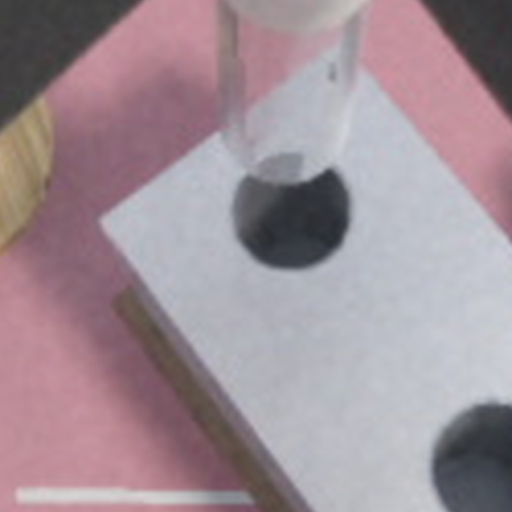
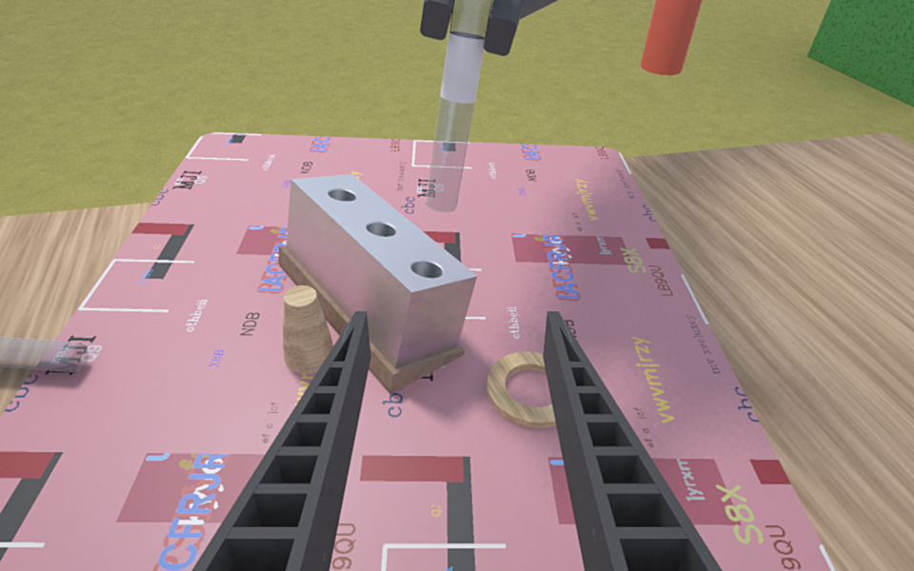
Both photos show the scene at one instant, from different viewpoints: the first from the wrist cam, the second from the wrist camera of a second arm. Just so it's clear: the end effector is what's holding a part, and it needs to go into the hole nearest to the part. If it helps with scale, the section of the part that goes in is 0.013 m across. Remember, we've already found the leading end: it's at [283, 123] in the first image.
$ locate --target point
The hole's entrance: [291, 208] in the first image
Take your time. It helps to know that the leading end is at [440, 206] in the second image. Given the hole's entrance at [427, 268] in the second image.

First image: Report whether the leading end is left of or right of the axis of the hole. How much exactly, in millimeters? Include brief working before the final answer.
Leading end at [283, 123], hole at [291, 208]
Gap along the axis ≈ 30.2 mm
Pushed straight in, it lands at [293, 207]
Its miss has a component of 2.2 px right
Scale that way ≈ 8.53 px/mm
Offset = 2.2 / 8.53 = 0.3 mm
Answer: 0.3 mm right

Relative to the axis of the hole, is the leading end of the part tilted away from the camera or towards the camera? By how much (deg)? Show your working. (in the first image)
If it were straight, the part would be seen about 19° from end-on
It's seen about 17° from end-on
Its back end leans 19 - 17 = 2° towards the camera, so its leading end points away from the camera
Answer: 2° away

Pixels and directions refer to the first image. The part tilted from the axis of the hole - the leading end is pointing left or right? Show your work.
Leading end at [283, 123]
30 mm back along its center line: [290, 17]
If it were straight, that would be at [269, 9]
The difference has a component of 19.8 px right
At about 11.78 px/mm, that's 19.8 / 11.78 = 1.7 mm
Its back end leans asin(1.7 / 30) = 3° that way, so its leading end points left
Answer: Left

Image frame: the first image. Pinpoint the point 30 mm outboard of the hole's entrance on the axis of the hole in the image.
[280, 126]

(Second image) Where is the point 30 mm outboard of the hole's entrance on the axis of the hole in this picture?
[441, 206]

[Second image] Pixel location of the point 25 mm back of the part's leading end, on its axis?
[449, 147]

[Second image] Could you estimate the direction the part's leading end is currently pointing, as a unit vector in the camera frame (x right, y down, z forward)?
[-0.16, 0.85, 0.50]

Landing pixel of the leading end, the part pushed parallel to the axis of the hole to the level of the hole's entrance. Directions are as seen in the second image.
[426, 268]

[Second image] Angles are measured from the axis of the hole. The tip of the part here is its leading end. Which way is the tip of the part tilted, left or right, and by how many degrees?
Right, 4 degrees

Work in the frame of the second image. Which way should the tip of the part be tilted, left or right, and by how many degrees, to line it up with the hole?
Left, 4 degrees
